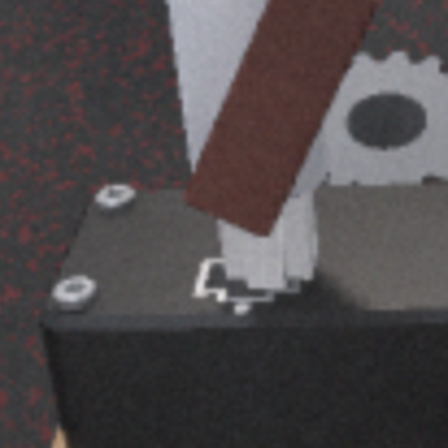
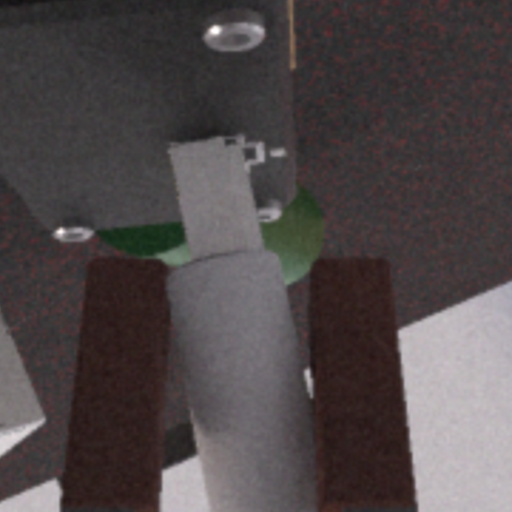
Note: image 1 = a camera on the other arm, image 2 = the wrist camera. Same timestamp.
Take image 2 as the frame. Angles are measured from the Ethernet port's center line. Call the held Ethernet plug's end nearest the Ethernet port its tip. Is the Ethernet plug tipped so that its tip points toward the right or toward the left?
Its tip points toward the left.
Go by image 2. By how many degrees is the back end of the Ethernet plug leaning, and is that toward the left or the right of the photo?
7°, toward the right.
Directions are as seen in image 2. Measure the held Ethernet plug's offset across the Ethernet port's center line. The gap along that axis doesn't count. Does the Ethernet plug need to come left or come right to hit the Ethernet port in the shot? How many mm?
Right, 1.7 mm
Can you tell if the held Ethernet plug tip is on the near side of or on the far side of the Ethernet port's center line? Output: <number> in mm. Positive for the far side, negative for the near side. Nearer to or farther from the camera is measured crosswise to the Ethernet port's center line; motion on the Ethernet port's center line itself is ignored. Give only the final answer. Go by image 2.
-2.9
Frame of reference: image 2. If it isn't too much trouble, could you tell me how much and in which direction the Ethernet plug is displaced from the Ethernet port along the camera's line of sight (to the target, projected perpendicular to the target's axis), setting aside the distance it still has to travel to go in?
2.9 mm toward the camera
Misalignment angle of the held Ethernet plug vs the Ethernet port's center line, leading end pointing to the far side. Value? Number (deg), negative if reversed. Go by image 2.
1
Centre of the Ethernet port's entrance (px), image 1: [250, 276]
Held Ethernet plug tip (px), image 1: [272, 265]
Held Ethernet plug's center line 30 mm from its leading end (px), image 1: [250, 74]
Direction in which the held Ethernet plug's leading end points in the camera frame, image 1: [0.02, 0.84, 0.55]
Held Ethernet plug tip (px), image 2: [197, 157]
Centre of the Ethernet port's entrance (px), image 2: [211, 157]
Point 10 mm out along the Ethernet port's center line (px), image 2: [217, 232]
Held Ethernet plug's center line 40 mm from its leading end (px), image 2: [264, 476]
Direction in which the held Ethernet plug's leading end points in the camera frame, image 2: [-0.20, -0.94, 0.28]
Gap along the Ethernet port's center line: 0.8 mm
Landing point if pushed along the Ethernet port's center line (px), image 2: [197, 151]
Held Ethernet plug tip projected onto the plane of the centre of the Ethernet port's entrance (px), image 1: [273, 270]
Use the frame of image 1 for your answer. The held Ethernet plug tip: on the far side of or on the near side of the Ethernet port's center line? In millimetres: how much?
Far side, 1.0 mm
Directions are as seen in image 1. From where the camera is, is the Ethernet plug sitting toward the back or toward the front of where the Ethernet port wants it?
back
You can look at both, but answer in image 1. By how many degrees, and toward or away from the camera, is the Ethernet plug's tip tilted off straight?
7 degrees, away from the camera.
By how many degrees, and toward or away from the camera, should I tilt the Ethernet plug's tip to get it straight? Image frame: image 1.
7 degrees, toward the camera.
